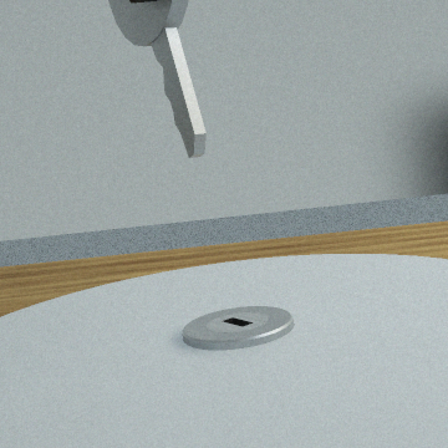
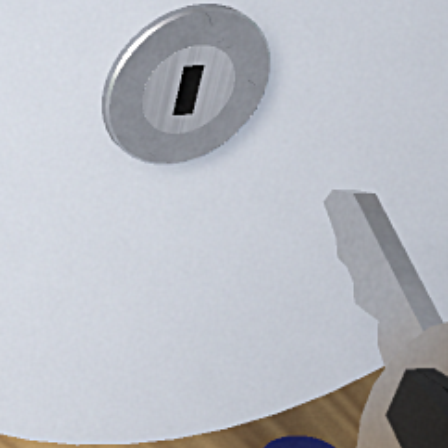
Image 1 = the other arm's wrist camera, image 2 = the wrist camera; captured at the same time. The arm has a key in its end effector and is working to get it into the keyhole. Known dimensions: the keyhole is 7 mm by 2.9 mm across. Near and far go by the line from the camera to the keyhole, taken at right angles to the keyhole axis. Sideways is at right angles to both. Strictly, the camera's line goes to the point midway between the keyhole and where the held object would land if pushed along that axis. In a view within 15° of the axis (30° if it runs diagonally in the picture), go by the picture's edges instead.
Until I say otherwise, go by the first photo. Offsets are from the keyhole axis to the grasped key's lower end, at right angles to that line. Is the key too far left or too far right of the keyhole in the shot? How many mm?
Left, 3 mm
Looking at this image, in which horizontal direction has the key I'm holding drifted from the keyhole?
To the left.
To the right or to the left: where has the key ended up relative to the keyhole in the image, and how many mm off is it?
To the left, 3 mm
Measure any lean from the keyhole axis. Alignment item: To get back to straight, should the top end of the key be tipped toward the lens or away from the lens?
The top end should be tipped 18° toward the lens.
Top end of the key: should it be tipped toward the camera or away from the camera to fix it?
toward
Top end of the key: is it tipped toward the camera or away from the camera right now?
away
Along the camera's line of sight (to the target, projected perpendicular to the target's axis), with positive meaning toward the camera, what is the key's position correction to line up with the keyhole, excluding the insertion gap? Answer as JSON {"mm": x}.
{"mm": -1}
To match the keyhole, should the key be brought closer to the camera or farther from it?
Farther
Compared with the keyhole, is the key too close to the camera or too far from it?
Too close
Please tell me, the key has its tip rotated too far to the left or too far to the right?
Too far to the right.
